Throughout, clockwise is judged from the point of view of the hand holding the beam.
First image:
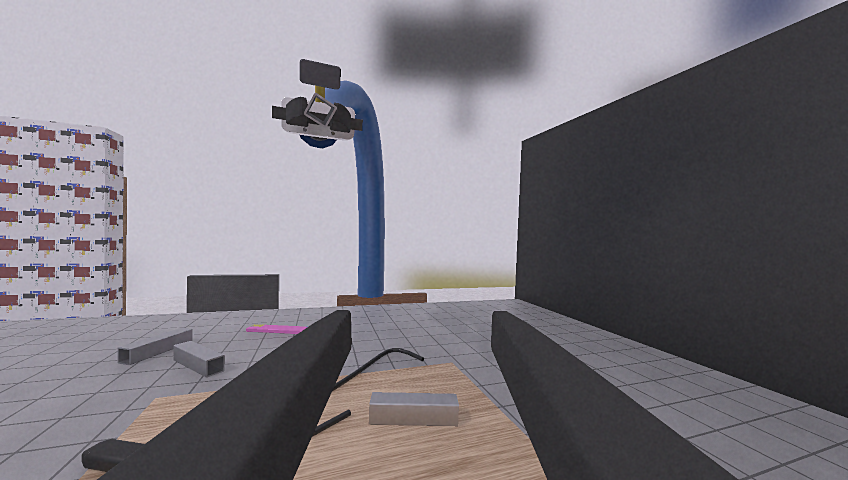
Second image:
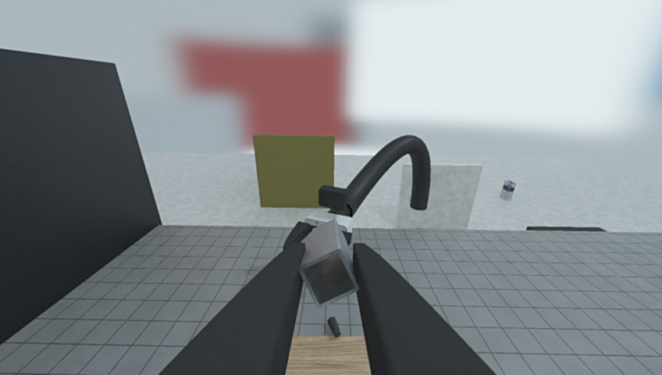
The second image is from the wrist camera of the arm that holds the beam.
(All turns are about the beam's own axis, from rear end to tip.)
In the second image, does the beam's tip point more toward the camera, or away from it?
away
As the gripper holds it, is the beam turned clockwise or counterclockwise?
counterclockwise
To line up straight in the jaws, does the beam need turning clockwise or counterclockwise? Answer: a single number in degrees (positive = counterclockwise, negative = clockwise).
-26
